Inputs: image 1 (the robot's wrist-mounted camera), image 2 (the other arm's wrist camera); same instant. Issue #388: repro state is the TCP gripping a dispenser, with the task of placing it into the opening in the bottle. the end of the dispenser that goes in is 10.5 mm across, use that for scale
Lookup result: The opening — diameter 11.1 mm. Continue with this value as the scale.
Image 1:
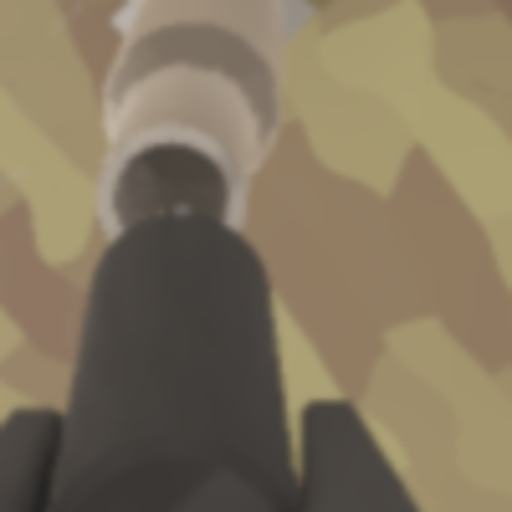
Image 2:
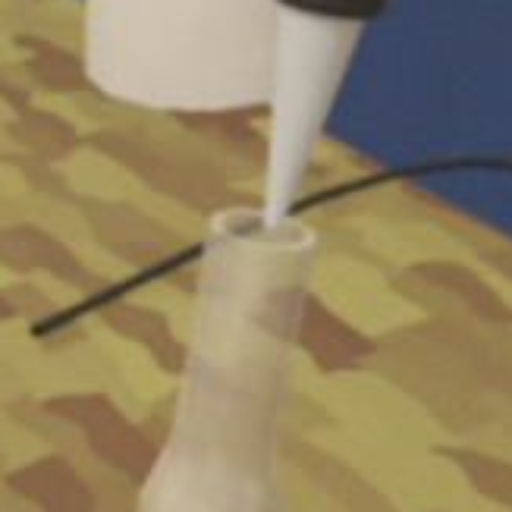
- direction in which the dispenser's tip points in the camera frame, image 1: [-0.03, -0.14, 0.99]
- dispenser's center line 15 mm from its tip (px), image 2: (298, 115)
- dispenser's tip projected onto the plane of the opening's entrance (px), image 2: (271, 234)
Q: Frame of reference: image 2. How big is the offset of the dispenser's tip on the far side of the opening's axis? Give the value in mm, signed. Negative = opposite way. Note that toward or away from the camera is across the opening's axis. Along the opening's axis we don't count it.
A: -1.3
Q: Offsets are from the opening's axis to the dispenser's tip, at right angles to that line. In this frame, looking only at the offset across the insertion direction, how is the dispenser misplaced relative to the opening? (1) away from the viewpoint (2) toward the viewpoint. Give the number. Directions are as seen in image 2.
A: 2
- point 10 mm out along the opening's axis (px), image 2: (276, 156)
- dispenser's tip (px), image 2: (273, 225)
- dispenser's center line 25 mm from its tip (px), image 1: (180, 285)
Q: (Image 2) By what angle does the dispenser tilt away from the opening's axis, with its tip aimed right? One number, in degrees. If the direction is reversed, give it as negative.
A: -2.4
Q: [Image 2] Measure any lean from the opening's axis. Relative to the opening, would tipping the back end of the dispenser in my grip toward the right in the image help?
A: No
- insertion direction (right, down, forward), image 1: [0.01, -0.17, 0.99]
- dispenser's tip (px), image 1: (182, 217)
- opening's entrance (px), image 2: (263, 229)
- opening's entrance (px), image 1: (171, 199)
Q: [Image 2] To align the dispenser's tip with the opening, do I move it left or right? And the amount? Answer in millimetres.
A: 1.2 mm left
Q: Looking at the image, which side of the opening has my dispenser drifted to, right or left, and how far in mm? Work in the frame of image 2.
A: Right, 1.2 mm
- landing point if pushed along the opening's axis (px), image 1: (183, 214)
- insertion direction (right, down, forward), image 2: [-0.12, 0.93, 0.36]
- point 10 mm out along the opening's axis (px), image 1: (165, 225)
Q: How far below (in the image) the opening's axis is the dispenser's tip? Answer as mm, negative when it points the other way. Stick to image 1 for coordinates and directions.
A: 1.5
